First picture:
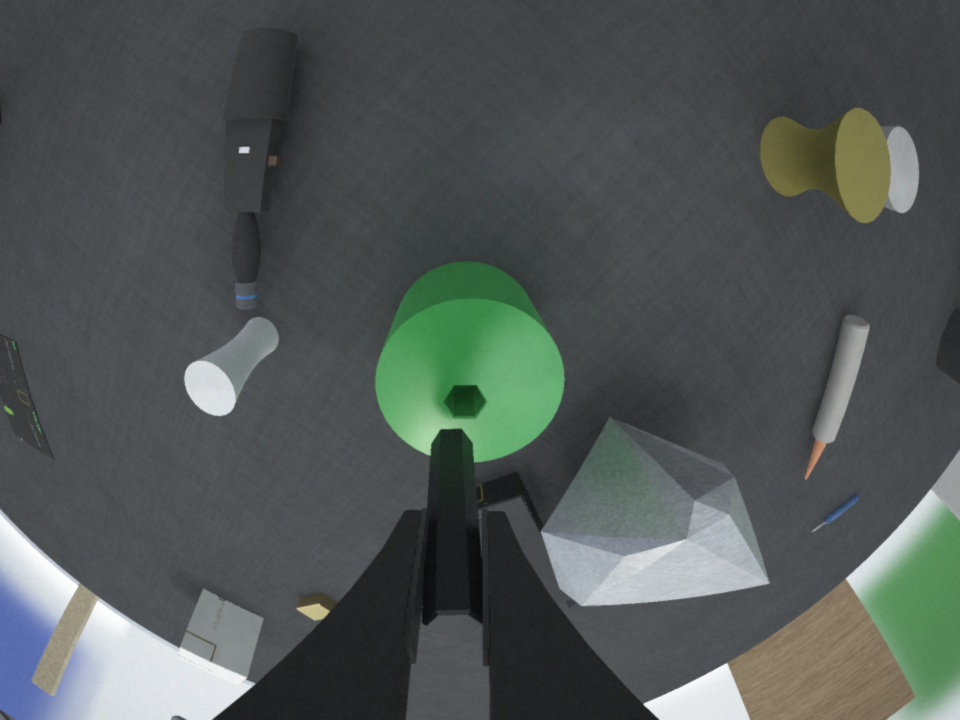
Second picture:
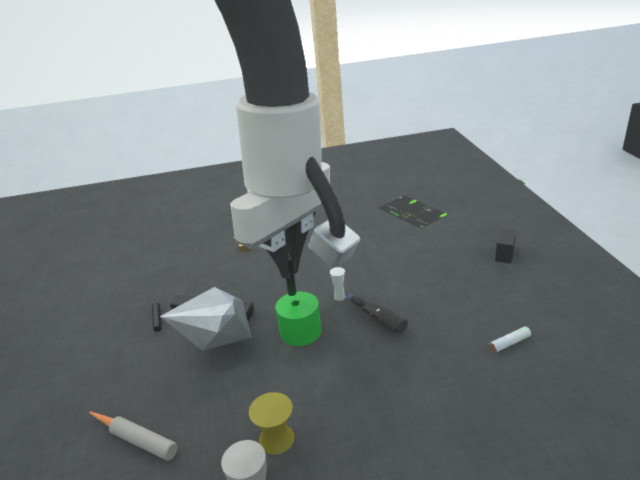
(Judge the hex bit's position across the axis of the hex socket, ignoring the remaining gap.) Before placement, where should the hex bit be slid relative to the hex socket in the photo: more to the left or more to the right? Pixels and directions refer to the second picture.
It should be slid more to the right.
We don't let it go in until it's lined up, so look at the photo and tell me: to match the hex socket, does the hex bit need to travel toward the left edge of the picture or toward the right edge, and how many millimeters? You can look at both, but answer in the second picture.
Toward the right edge, 2.0 mm
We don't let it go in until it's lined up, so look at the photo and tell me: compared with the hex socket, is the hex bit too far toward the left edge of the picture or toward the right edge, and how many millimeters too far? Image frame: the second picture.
Toward the left edge, 2.0 mm
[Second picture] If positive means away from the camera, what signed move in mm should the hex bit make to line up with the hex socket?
-6.7 mm
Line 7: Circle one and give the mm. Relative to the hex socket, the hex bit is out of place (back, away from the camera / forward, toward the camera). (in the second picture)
Back, away from the camera, 6.7 mm
